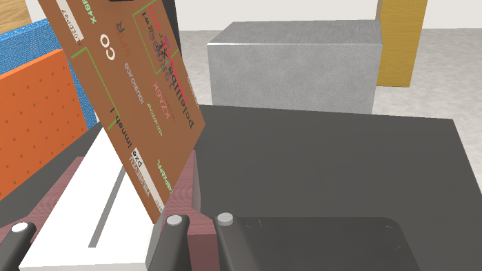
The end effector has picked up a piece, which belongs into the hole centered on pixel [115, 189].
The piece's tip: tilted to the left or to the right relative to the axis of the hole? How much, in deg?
12° right
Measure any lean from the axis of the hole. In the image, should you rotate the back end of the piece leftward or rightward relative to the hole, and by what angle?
Rightward, 12°
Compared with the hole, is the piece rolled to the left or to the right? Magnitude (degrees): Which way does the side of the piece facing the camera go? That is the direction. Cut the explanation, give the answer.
12° left
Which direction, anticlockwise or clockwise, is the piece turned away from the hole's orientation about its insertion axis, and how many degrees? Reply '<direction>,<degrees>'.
clockwise,12
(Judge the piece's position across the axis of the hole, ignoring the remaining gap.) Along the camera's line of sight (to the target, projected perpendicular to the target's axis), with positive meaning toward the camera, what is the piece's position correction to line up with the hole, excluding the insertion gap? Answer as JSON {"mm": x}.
{"mm": -7}
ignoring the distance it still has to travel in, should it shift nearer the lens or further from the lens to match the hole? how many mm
further from the lens, 7 mm
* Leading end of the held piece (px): x=183, y=166
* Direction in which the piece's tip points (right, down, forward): [0.30, 0.80, 0.52]
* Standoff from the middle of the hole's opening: 8 mm
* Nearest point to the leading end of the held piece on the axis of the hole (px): x=109, y=169
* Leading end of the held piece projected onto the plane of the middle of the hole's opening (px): x=186, y=187
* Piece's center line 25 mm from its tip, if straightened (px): x=172, y=92
